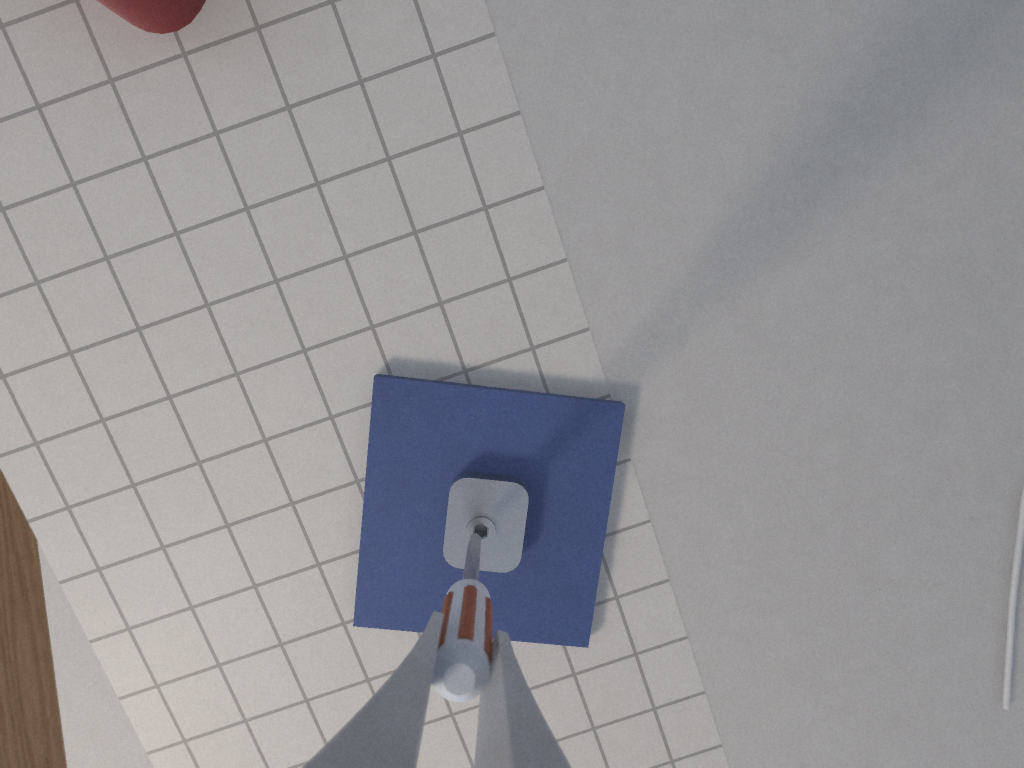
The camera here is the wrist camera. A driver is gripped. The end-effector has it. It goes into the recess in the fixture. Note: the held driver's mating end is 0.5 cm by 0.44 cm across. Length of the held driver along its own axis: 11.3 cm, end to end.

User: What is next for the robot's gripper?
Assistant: Tilt the driver's back end 9 degrees away from the viewer, pivoting on its tip. Twist it 11 degrees anticlockwise, as seen from its back end. Move the driver 2.1 mm to the right. Then slide it straight in.
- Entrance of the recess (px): [480, 531]
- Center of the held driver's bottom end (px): [475, 538]
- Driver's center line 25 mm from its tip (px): [473, 557]
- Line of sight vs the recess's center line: 23 degrees
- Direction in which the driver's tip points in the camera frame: [-0.04, -0.01, 1.00]
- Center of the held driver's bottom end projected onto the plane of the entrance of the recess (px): [475, 531]
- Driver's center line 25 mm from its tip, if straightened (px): [472, 568]
